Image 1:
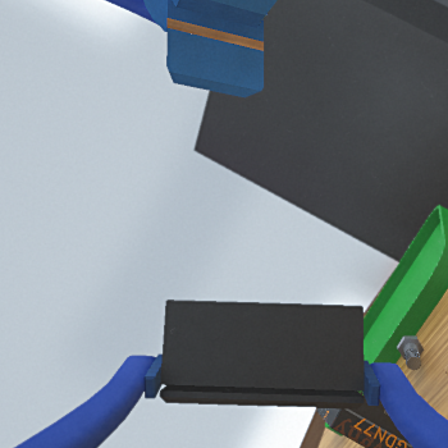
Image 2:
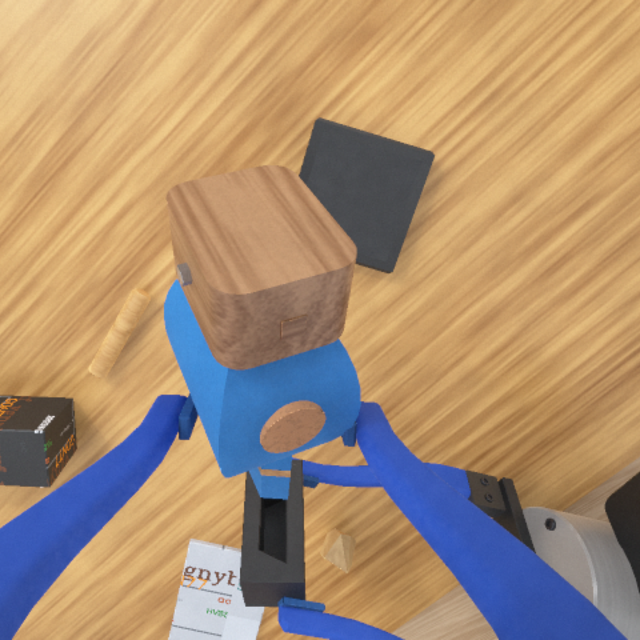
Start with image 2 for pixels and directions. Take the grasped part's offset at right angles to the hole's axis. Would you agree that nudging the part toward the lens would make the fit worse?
Yes

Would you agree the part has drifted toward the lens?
Yes

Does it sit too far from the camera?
No.

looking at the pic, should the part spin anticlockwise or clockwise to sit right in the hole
clockwise

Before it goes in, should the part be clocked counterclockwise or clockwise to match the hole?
clockwise

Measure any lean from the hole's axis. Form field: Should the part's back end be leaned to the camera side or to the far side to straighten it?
The back end should be leaned 3° to the far side.

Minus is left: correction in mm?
3.4 mm

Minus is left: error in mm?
-3.4 mm

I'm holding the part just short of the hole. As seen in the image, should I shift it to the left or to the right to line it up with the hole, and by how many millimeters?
To the right, 3.4 mm

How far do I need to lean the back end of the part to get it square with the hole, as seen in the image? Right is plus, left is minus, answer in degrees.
-4°

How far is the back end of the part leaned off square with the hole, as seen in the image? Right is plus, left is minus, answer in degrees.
4°

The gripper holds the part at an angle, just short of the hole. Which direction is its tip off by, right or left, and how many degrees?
Left, 4 degrees
